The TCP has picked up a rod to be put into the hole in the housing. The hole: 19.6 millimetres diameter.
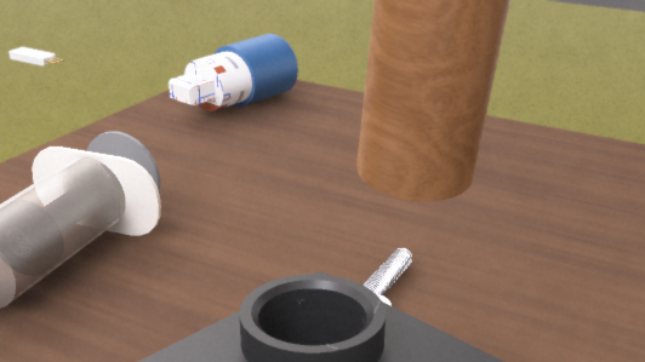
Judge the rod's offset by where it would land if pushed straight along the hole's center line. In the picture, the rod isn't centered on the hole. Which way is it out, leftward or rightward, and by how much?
Rightward, 16.6 mm
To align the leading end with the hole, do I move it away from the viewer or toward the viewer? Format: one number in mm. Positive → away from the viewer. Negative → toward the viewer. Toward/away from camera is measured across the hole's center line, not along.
-4.7
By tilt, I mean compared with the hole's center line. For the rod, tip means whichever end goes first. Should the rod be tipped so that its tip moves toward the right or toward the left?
Its tip should move toward the right.
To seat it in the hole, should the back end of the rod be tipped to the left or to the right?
left
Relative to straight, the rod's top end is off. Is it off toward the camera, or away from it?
toward
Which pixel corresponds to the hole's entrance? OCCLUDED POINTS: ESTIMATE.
(312, 310)
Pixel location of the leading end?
(414, 170)
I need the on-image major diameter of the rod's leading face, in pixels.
117
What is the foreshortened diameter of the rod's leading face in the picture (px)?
58
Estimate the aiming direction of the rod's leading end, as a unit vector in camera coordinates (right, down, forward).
[-0.04, 0.76, 0.65]
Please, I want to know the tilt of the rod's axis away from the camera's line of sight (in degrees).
61
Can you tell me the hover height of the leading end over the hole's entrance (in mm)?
25.4
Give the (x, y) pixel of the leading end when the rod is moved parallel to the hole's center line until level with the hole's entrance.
(405, 300)
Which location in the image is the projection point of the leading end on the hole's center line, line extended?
(312, 179)
